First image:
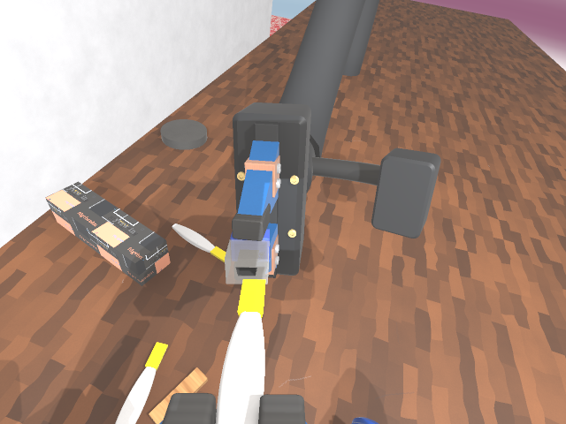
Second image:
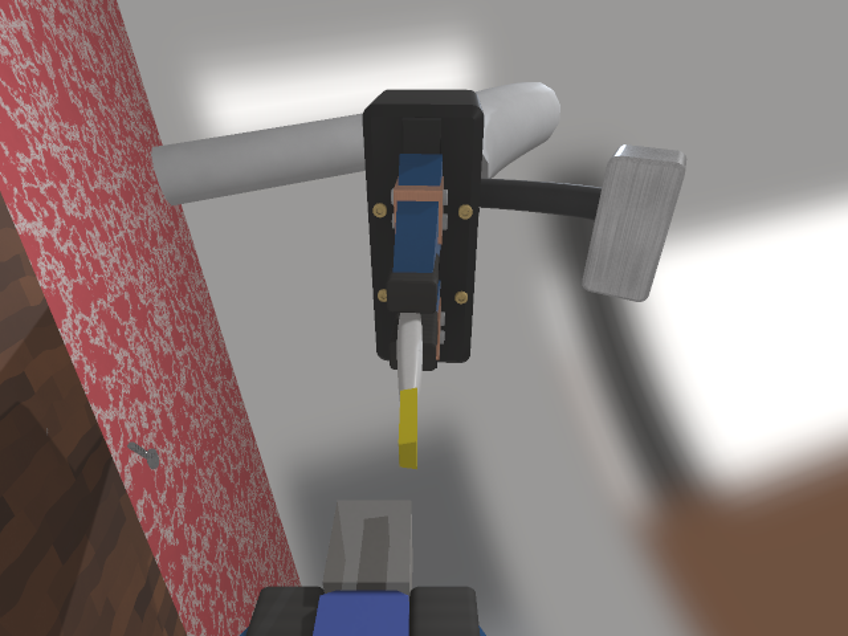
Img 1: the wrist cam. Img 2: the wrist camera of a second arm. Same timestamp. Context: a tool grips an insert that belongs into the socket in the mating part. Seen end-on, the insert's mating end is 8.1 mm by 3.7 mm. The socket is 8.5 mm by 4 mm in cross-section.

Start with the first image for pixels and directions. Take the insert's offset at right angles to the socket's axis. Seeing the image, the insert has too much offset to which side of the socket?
The right
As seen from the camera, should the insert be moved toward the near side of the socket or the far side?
far
